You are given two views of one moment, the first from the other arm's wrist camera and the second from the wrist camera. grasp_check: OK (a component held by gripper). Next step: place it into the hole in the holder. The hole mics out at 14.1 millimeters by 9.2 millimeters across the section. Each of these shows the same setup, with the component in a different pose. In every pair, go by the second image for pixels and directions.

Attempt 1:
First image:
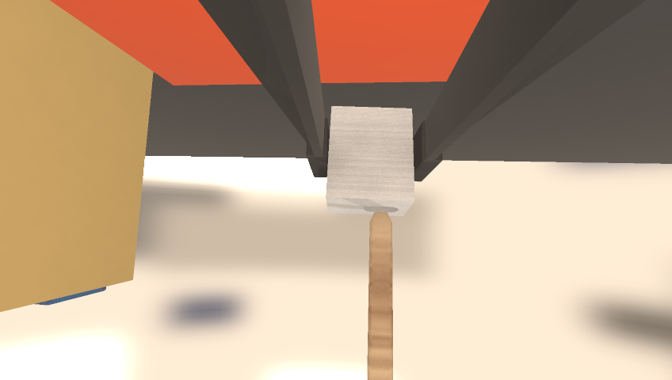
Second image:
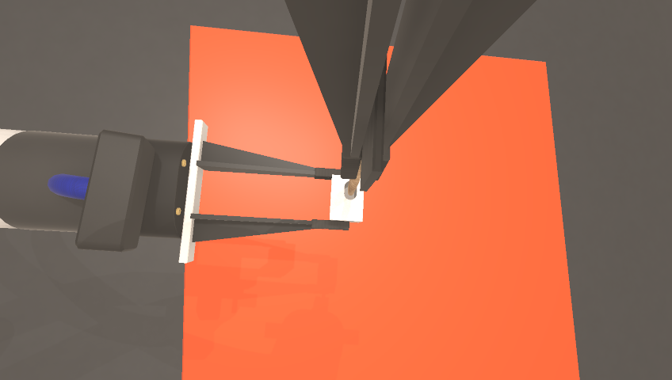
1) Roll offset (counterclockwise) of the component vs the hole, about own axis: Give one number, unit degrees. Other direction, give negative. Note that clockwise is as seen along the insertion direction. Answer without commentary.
0

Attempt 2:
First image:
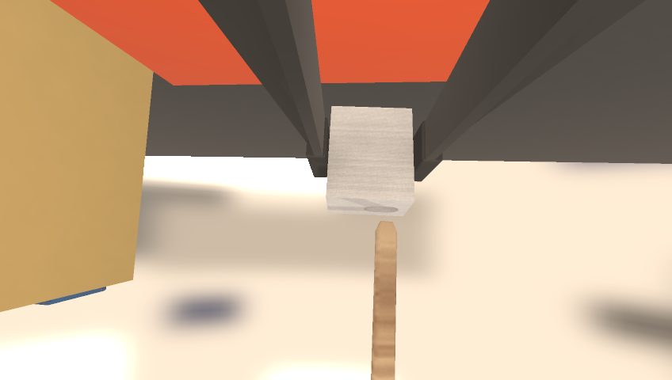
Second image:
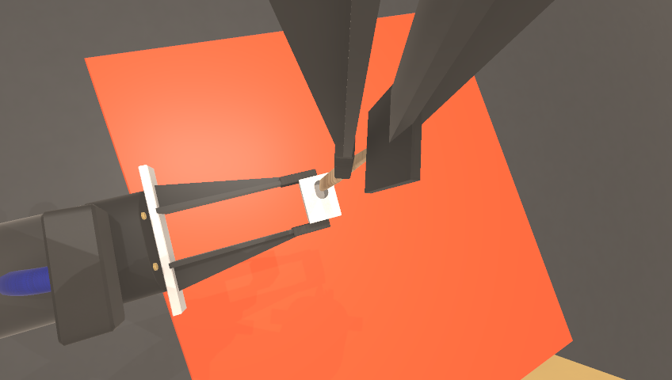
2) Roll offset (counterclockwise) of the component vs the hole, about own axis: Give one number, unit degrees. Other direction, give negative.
-18

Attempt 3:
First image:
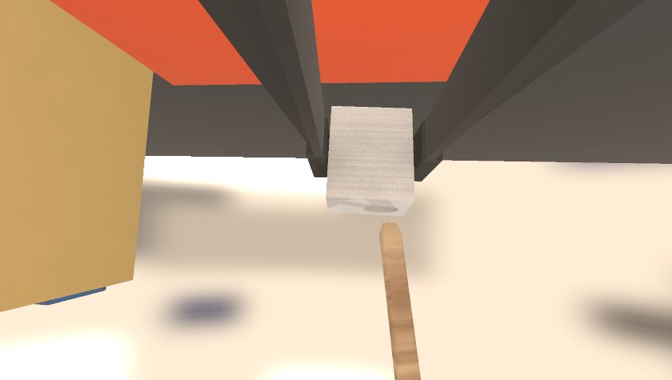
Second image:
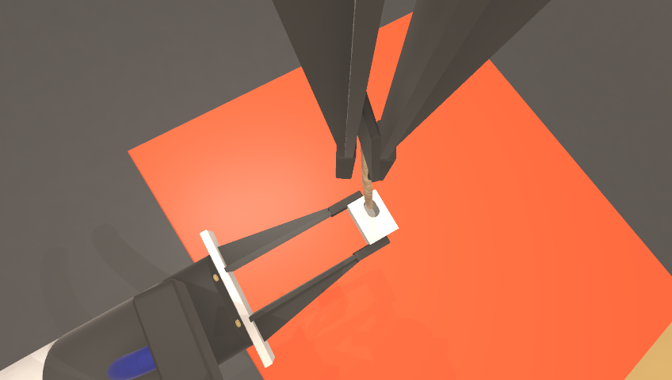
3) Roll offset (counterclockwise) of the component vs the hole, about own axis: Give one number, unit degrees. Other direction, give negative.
-15

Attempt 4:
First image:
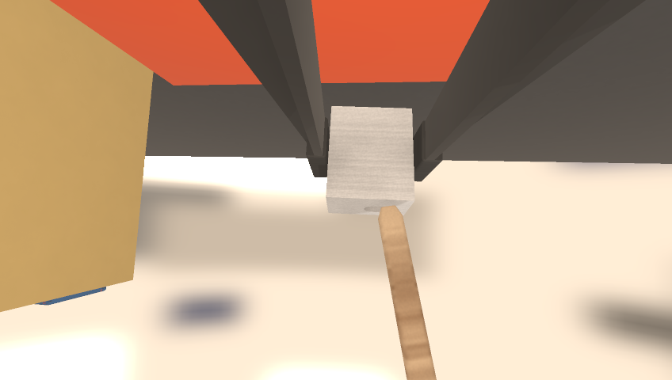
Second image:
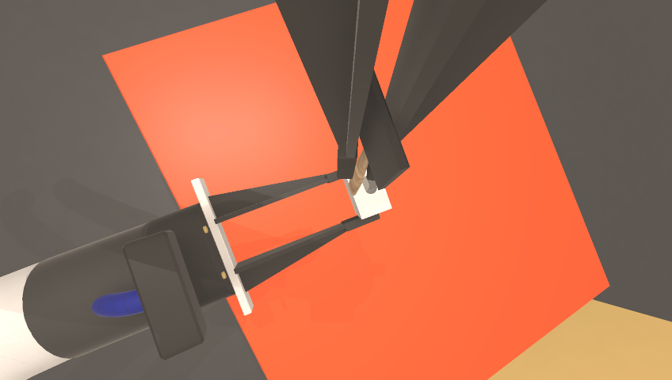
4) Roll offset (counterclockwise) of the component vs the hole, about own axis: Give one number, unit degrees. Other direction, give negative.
-2

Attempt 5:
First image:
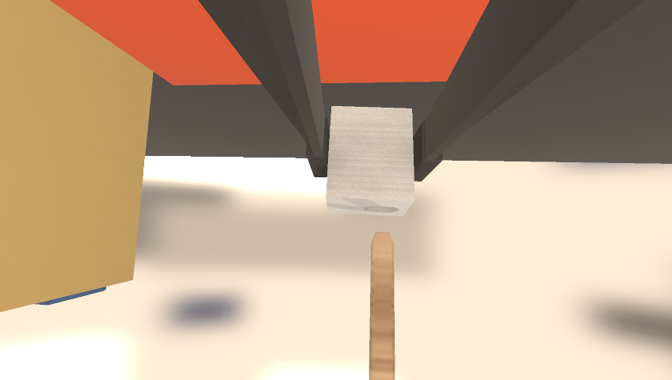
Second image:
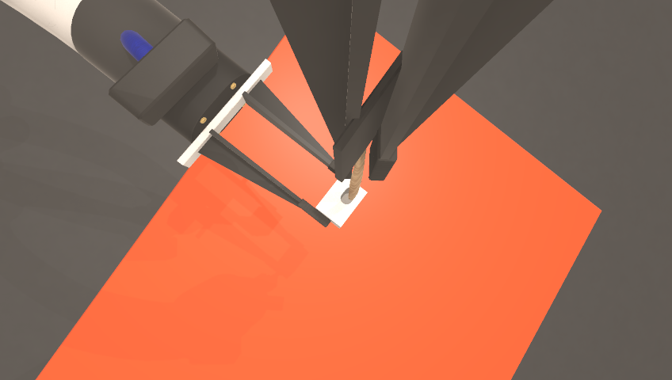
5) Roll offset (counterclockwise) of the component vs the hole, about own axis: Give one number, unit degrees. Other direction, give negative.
3
